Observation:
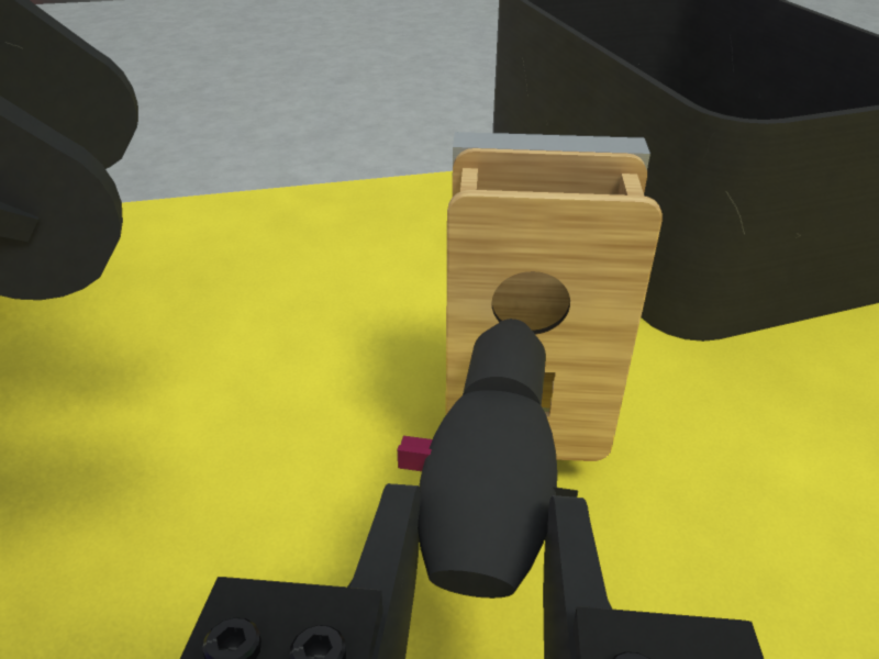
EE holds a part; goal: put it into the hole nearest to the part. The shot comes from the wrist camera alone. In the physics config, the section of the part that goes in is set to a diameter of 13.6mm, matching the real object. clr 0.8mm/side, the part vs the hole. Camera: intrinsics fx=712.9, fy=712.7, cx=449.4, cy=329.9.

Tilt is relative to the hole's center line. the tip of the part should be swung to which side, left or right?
left
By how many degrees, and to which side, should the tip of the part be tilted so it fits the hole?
6° to the left
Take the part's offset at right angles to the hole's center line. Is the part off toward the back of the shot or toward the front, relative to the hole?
Toward the back
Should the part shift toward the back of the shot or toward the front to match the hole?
Toward the front
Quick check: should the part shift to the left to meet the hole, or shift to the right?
It should shift to the right.
